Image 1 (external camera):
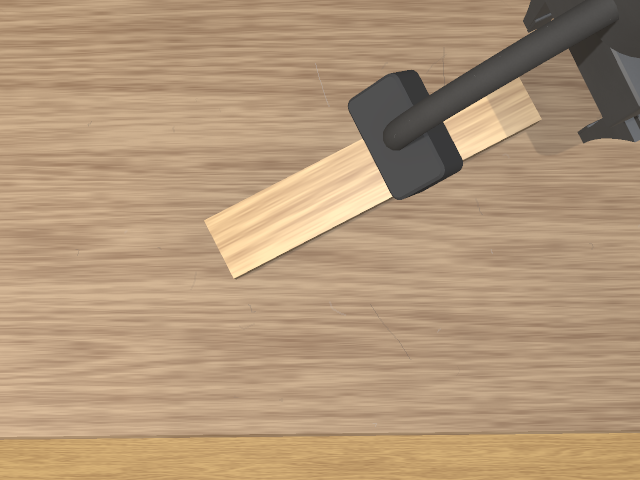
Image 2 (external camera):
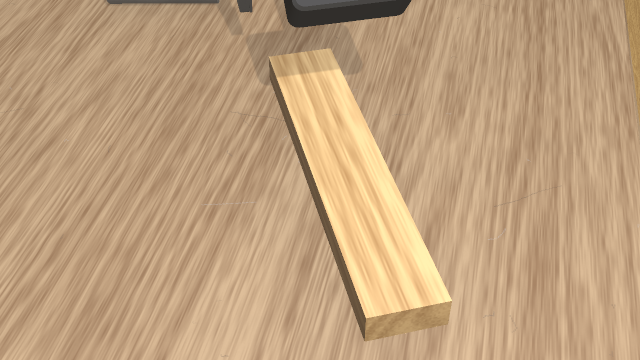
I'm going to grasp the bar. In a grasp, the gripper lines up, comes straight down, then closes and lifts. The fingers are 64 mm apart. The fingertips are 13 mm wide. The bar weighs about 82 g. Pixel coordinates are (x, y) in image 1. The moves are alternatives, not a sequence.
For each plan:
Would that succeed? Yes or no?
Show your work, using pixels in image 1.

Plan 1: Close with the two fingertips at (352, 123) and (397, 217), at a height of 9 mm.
Way in: clear.
The fingers overlap it by 8 mm from their tips.
Width at the pads: 39 mm
Once gripped, the pads press on it head-on.
Weight: about 82 g
Center of mass: (372, 171), 2 mm horizontally from the middle of where it's gripped
The pads can hold that.
Answer: Yes

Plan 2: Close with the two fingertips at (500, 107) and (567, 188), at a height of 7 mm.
Way in: a finger hits the bar at (493, 108).
Answer: No

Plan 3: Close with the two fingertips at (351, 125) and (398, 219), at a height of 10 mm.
Way in: clear.
The fingers overlap it by 7 mm from their tips.
Width at the pads: 39 mm
Once gripped, the pads press on it head-on.
Weight: about 82 g
Center of mass: (372, 171), 1 mm horizontally from the middle of where it's gripped
The pads can hold that.
Answer: Yes

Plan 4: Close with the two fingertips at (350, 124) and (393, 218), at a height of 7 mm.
Way in: clear.
The fingers overlap it by 10 mm from their tips.
Width at the pads: 39 mm
Once gripped, the pads press on it head-on.
Weight: about 82 g
Center of mass: (372, 171), 1 mm horizontally from the middle of where it's gripped
The pads can hold that.
Answer: Yes

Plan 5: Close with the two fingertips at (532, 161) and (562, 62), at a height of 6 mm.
Way in: clear.
The fingers overlap it by 10 mm from their tips.
They only catch its edge, so the first finger pushes it aside.
Answer: No

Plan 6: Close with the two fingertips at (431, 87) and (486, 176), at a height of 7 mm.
Way in: clear.
The fingers overlap it by 9 mm from their tips.
Width at the pads: 40 mm
Once gripped, the pads press on it about 5° from head-on.
Weight: about 82 g
Center of mass: (372, 171), 59 mm horizontally from the middle of where it's gripped
The pads can hold that.
Answer: Yes

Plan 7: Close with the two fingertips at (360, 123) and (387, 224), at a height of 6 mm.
Way in: clear.
The fingers overlap it by 11 mm from their tips.
Width at the pads: 42 mm
Once gripped, the pads press on it about 10° from head-on.
Weight: about 82 g
Center of mass: (372, 171), 1 mm horizontally from the middle of where it's gripped
The pads can hold that.
Answer: Yes

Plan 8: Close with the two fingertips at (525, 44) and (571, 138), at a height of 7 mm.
Way in: clear.
Between the pads: nothing. They close 7 mm to the side of it.
Answer: No
